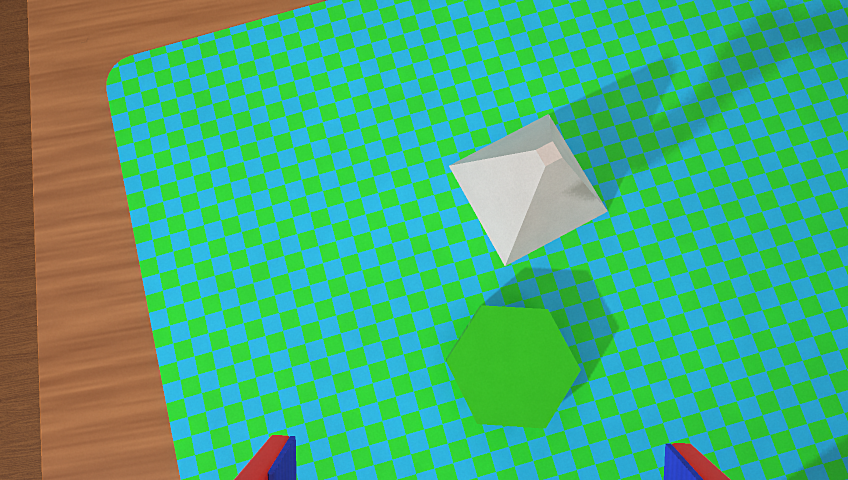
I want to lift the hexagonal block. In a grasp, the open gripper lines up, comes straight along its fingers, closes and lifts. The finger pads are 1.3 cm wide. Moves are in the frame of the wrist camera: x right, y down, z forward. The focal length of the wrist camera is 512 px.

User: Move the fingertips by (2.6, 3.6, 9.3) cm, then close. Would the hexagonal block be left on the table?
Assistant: Yes

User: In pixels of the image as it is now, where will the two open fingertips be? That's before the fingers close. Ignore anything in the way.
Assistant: (403, 450) and (624, 455)

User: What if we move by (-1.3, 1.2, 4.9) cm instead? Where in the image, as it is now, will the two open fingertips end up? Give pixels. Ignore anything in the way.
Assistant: (294, 434) and (564, 439)

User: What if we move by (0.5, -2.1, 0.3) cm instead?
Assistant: (317, 377) and (678, 383)
